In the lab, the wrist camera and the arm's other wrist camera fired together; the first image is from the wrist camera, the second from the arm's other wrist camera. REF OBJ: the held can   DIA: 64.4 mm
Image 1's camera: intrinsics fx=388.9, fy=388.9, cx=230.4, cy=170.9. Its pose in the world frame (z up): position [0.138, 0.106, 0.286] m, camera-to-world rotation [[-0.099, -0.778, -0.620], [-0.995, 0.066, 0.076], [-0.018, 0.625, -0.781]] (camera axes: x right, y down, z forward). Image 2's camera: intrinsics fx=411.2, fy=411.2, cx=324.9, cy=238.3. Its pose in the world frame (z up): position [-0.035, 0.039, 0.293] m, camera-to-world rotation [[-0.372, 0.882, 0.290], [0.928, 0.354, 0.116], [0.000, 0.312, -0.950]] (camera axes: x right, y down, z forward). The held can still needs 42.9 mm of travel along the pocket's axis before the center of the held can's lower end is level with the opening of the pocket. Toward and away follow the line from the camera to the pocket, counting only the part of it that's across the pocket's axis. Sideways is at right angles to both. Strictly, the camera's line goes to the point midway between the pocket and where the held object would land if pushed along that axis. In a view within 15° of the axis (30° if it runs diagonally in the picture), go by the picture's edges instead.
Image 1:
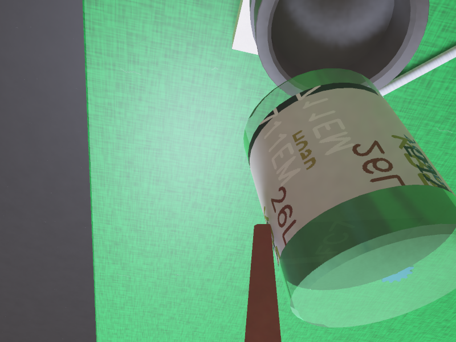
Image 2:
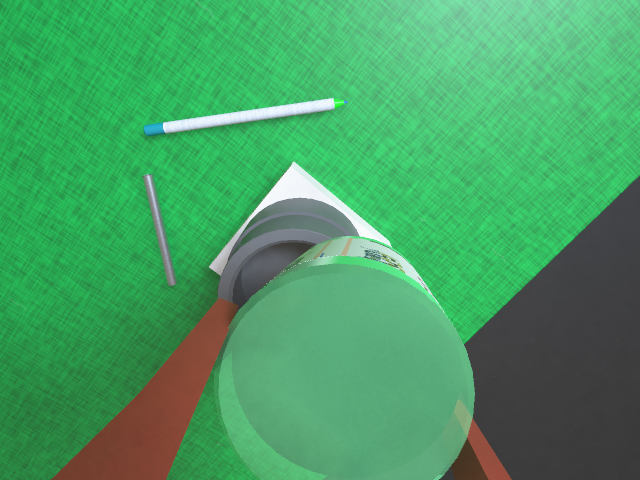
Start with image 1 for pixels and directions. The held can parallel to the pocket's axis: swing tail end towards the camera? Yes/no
yes
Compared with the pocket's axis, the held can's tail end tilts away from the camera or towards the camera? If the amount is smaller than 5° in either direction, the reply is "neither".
away
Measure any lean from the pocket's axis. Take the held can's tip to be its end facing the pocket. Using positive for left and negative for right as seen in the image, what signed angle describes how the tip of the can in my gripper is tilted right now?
5.8°
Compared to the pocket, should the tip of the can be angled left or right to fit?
Right.
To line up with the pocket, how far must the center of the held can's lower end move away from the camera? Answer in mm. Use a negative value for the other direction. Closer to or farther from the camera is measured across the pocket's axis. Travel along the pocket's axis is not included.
-18.6
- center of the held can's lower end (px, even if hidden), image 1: (311, 127)
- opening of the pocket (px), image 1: (340, 30)
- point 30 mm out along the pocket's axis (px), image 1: (354, 53)
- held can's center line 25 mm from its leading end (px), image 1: (329, 165)
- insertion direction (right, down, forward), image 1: [0.02, -0.62, 0.78]
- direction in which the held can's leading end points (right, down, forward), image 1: [-0.17, -0.72, 0.67]
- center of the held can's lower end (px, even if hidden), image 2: (352, 309)
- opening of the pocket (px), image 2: (294, 302)
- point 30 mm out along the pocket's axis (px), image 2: (289, 331)
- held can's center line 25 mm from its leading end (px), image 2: (349, 326)
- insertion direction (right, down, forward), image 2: [0.00, -0.31, 0.95]
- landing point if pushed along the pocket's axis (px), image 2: (347, 271)
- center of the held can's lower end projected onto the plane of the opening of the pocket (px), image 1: (299, 85)
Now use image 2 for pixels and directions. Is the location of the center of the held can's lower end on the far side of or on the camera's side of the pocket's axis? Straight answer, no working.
camera's side
